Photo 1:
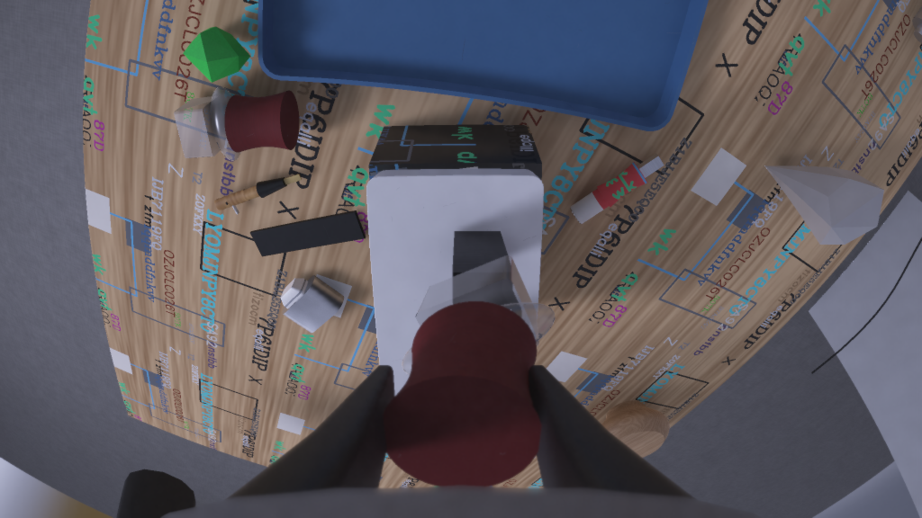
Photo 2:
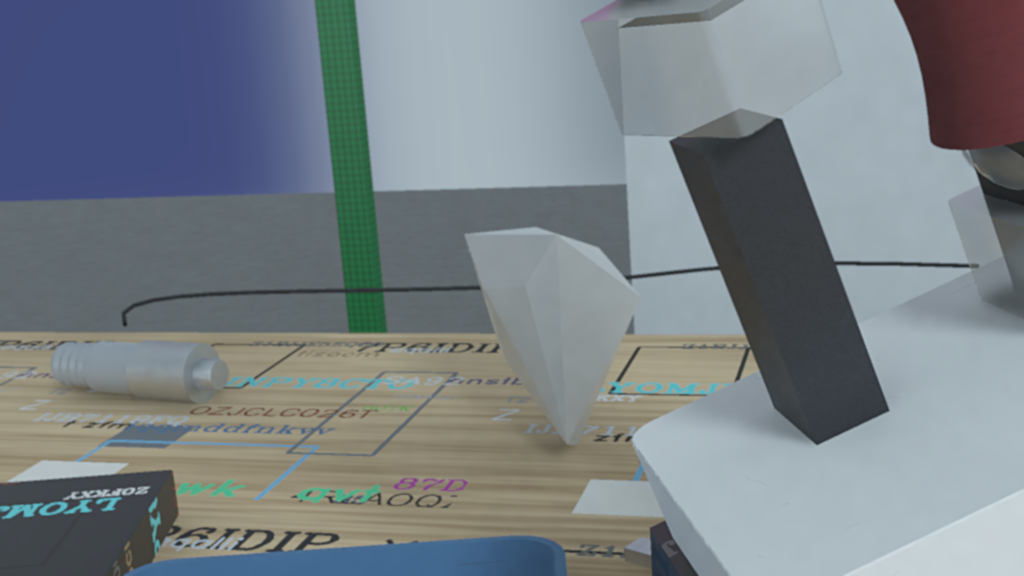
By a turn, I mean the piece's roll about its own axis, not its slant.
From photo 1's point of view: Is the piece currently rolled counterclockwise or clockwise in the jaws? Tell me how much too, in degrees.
25 degrees counterclockwise
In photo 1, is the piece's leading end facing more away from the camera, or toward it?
away
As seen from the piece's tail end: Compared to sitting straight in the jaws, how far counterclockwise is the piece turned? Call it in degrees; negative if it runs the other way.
25
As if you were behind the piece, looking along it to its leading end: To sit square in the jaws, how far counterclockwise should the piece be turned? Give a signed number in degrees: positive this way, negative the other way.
-25
